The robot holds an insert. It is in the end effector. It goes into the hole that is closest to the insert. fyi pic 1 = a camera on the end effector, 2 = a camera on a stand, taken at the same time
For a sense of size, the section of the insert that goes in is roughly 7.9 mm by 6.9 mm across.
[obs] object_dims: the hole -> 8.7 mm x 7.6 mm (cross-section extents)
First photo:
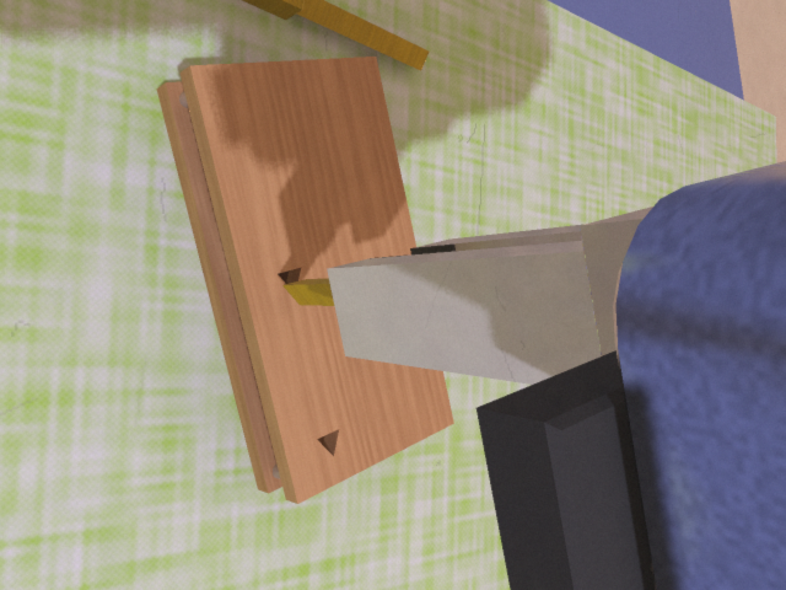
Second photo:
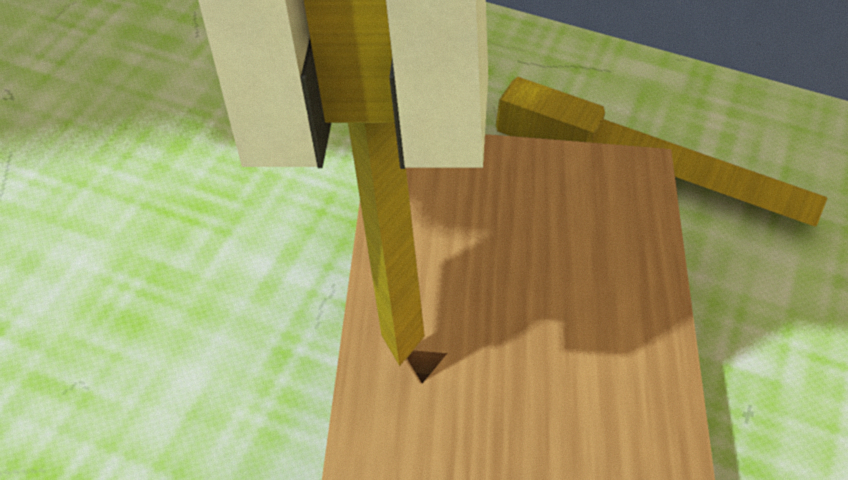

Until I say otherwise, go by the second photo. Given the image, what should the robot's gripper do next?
Tilt the insert's rear end 7 deg to the right, pivoting on its leading end. Shift the insert 4.2 mm to the right and 2.8 mm further from the camera. Then guide it straight in.
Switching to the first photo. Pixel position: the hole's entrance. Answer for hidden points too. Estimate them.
[291, 278]
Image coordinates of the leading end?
[295, 289]
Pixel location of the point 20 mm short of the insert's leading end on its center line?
[327, 289]
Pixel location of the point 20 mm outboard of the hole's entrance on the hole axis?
[328, 274]
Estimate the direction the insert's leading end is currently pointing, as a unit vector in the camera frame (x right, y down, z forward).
[-0.53, 0.00, 0.84]
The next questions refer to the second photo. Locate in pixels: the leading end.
[402, 346]
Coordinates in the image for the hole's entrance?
[423, 362]
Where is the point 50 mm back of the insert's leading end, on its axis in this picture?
[373, 140]
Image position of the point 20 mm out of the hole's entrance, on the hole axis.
[430, 293]
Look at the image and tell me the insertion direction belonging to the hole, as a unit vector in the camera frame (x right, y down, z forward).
[-0.05, 0.67, 0.74]
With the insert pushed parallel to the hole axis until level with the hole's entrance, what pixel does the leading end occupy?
[400, 372]
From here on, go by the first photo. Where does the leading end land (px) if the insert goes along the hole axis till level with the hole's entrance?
[281, 290]
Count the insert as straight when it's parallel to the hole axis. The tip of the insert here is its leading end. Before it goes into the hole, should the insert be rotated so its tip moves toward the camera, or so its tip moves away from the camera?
It should be rotated so its tip moves toward the camera.
